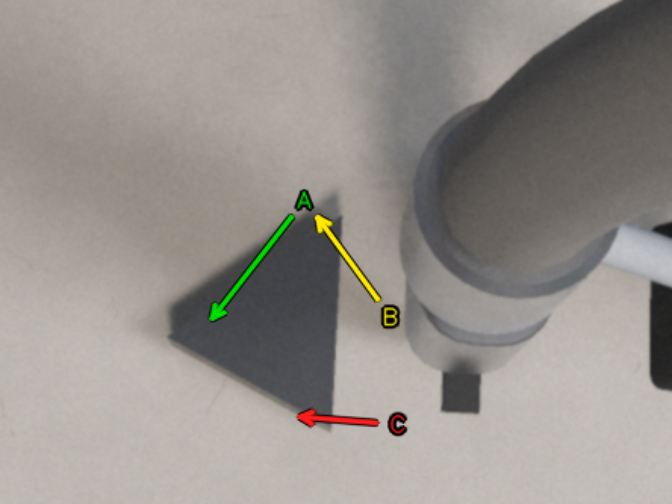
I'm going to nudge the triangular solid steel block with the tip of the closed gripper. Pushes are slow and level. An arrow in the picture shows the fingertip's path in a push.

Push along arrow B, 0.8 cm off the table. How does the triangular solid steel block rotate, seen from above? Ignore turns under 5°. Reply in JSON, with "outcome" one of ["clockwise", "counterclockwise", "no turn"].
{"outcome": "counterclockwise"}
